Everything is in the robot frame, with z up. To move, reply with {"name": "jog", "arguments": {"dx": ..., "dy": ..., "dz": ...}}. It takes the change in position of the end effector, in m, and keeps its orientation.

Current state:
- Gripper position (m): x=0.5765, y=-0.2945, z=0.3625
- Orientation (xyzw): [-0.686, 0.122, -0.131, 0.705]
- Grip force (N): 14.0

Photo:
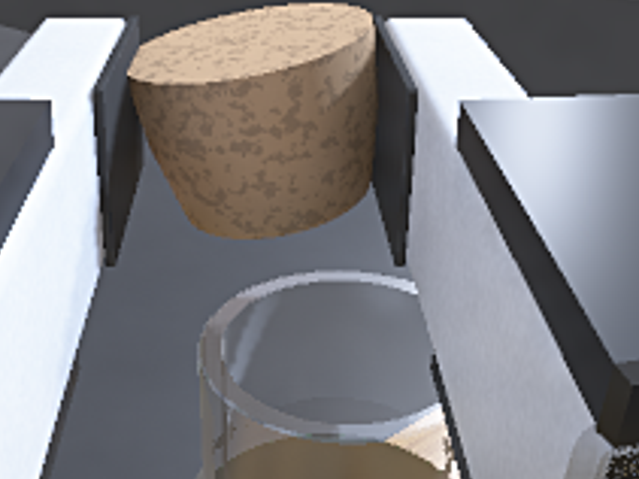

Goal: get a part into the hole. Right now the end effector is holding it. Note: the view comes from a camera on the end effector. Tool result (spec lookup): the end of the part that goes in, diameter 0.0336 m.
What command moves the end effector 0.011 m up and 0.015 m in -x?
{"name": "jog", "arguments": {"dx": -0.0150, "dy": 0.0000, "dz": 0.0110}}
